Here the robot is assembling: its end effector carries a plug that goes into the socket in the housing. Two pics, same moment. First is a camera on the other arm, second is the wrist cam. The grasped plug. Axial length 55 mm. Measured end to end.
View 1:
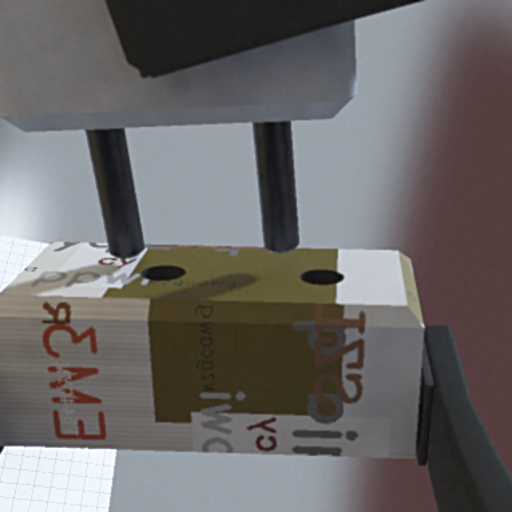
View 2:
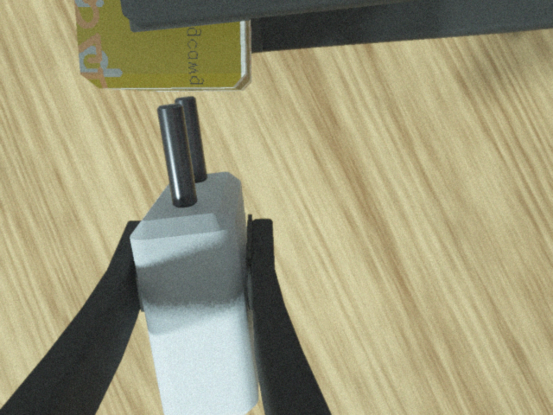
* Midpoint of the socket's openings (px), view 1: [242, 275]
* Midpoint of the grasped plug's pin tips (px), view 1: [204, 250]
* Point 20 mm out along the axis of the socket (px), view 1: [238, 104]
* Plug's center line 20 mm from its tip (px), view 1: [182, 85]
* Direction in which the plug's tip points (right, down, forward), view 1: [0.05, 0.87, 0.50]
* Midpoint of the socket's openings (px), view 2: [192, 89]
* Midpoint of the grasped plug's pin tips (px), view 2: [177, 100]
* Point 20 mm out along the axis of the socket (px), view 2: [196, 203]
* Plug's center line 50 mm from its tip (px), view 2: [215, 344]
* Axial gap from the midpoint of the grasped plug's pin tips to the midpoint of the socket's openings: 1.8 mm
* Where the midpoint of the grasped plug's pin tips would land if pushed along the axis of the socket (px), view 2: [177, 90]
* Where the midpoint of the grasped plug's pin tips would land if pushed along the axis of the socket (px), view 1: [205, 264]
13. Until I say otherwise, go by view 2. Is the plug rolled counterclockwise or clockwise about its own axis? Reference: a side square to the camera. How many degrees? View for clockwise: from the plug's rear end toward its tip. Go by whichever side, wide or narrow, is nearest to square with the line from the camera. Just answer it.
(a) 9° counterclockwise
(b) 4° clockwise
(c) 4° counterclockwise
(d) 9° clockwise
a
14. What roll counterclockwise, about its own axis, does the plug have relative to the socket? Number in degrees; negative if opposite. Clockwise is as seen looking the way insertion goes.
0
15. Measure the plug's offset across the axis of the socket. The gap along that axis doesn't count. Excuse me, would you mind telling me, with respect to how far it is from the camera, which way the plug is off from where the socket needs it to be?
Too far from the camera
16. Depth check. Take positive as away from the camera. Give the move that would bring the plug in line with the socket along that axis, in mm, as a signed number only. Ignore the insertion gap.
-5.4
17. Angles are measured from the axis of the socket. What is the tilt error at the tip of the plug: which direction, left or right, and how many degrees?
Left, 6°
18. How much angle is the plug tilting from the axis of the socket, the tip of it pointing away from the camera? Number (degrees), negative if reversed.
-3
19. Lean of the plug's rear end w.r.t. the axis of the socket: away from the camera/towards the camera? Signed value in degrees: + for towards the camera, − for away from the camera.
-3
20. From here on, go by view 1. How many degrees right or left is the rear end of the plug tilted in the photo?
5° left.
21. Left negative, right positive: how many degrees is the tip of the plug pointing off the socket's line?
5°
